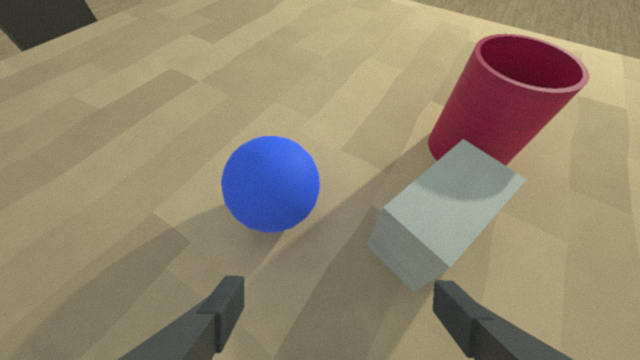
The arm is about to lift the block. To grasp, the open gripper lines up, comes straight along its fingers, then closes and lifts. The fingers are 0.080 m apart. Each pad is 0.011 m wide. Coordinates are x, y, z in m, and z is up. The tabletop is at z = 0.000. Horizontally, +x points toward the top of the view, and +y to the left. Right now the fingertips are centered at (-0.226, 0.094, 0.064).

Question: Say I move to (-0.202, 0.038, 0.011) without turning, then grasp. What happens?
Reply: It slips out as the fingers close.
